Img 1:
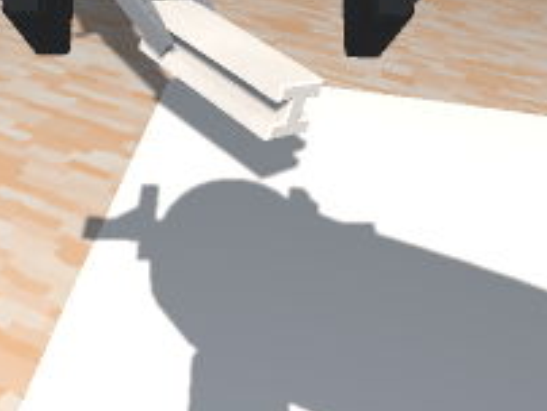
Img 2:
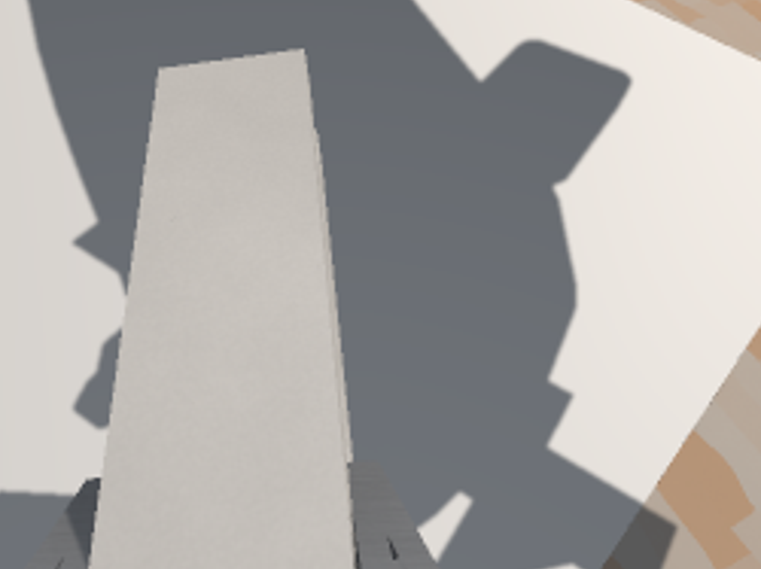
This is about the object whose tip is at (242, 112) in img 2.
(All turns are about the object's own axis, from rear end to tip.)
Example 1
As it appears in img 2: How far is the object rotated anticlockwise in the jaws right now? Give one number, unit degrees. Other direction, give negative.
6
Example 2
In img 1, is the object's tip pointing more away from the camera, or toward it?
toward
